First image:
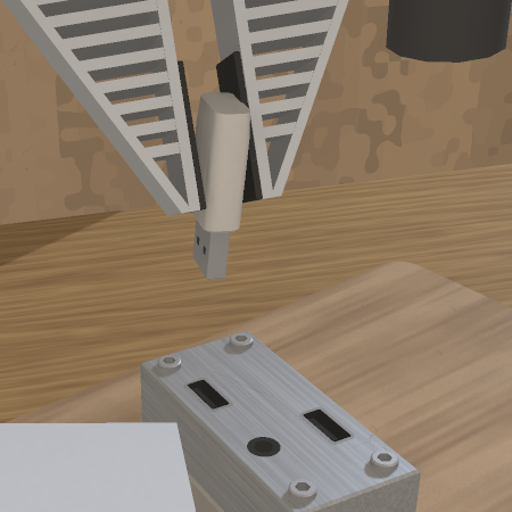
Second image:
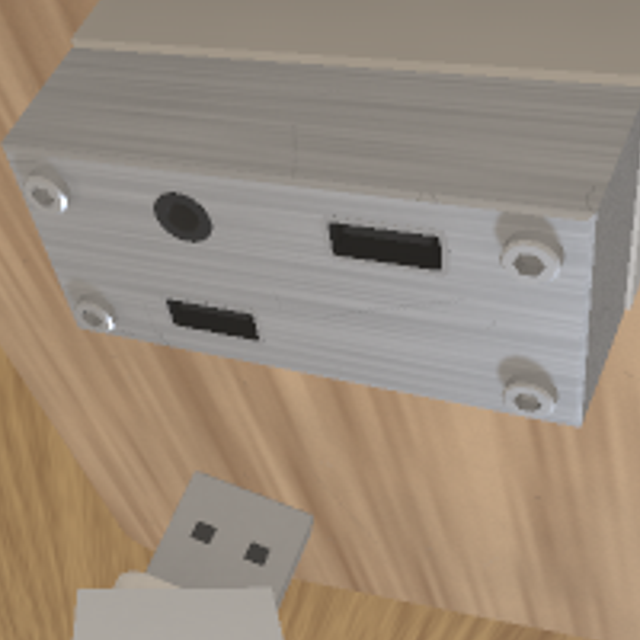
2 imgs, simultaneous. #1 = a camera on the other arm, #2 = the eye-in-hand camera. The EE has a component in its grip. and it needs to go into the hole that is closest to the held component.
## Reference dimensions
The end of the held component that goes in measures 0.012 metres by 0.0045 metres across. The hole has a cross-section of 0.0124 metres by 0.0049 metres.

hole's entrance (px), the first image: (208, 394)
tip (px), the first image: (208, 267)
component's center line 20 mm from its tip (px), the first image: (216, 185)
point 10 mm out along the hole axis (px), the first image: (208, 359)
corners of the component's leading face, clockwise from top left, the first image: (192, 257), (211, 256), (225, 278), (206, 279)
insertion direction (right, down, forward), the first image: [0.08, 0.85, 0.52]
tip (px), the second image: (253, 501)
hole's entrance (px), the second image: (384, 246)
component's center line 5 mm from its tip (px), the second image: (232, 546)
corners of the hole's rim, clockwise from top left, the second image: (327, 221), (440, 236), (442, 271), (332, 255)
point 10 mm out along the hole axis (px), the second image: (350, 313)
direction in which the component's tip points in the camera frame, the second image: [0.42, -0.84, 0.34]
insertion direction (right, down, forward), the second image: [0.45, -0.79, 0.42]
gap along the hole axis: 35 mm
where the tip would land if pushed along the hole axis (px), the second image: (383, 245)
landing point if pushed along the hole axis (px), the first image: (208, 394)
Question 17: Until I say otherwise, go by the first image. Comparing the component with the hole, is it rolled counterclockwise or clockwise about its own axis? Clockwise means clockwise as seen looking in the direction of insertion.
clockwise
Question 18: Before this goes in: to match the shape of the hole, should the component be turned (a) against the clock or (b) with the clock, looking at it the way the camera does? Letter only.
a
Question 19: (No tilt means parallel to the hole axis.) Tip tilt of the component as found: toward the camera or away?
As found, the tip is tilted 3° toward the camera.
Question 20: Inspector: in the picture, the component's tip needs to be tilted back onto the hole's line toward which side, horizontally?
Right
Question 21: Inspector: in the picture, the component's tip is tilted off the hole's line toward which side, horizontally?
Left
